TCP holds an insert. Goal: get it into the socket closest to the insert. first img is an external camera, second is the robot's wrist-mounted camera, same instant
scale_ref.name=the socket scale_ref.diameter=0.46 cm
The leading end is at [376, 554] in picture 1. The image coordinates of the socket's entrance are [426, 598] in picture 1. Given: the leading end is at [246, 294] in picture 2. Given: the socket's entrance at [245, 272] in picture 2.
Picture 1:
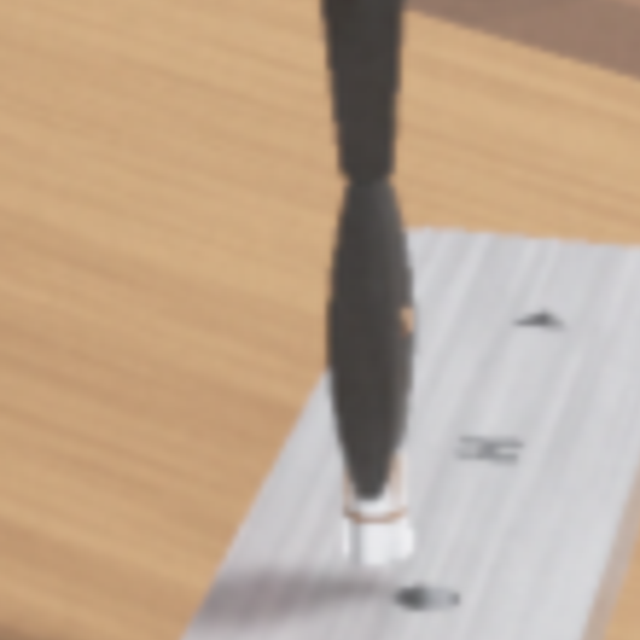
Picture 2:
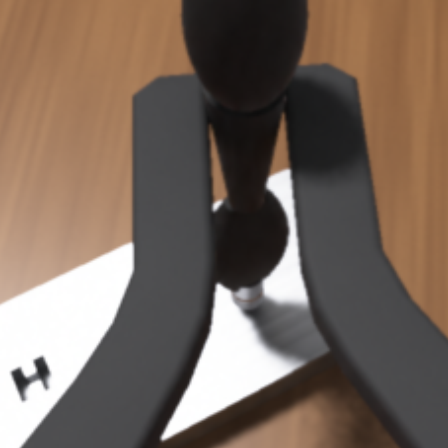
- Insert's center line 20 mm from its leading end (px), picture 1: [369, 277]
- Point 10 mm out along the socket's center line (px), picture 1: [432, 461]
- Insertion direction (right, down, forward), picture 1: [-0.10, 0.94, 0.33]
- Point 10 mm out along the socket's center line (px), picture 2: [241, 238]
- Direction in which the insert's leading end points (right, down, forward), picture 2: [0.00, 0.47, 0.88]
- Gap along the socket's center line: 2.3 mm
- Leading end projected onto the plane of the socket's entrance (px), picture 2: [247, 301]
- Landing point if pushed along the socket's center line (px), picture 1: [375, 585]

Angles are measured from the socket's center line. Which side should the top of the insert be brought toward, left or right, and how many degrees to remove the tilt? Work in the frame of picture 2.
Left, 2°

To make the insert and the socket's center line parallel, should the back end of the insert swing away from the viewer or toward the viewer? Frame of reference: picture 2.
Away

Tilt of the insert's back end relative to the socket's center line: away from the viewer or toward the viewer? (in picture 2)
Toward

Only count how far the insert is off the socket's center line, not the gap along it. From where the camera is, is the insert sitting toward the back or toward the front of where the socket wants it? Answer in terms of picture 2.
front

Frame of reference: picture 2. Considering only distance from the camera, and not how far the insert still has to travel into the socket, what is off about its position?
It is too close to the camera
